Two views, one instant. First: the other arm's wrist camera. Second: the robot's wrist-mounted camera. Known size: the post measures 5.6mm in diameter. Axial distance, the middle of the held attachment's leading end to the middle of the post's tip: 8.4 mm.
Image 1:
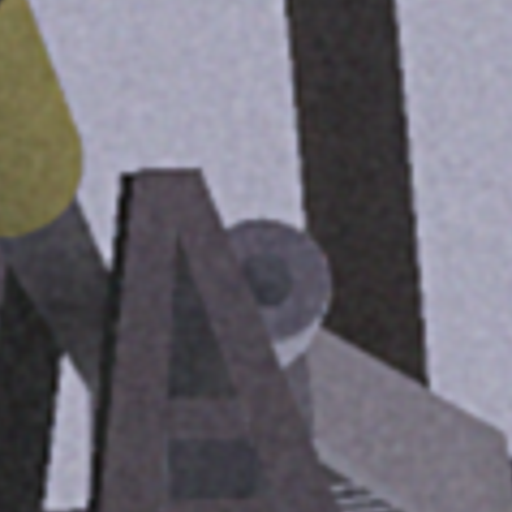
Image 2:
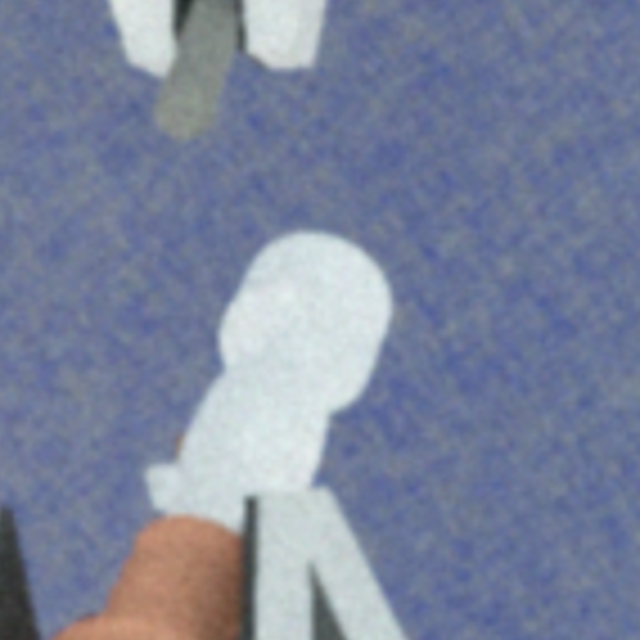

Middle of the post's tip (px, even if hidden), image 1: (138, 414)
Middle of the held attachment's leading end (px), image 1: (264, 279)
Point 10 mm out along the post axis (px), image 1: (152, 439)
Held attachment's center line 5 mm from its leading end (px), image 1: (259, 296)
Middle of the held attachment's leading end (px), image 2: (318, 296)
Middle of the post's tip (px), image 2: (182, 115)
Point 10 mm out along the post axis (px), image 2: (166, 162)
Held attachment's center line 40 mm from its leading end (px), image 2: (194, 582)
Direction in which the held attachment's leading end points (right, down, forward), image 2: [0.24, -0.52, 0.82]
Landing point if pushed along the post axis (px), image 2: (324, 251)
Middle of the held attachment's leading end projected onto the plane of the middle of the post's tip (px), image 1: (260, 250)
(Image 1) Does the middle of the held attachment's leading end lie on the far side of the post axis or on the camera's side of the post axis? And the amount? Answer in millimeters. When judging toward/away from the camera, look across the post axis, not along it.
Far side, 11.9 mm
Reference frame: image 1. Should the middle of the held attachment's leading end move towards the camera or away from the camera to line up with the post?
Towards
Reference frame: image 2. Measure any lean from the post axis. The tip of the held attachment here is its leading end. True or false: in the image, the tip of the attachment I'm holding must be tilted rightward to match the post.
False
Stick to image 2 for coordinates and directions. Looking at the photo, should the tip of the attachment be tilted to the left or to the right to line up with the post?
To the left.
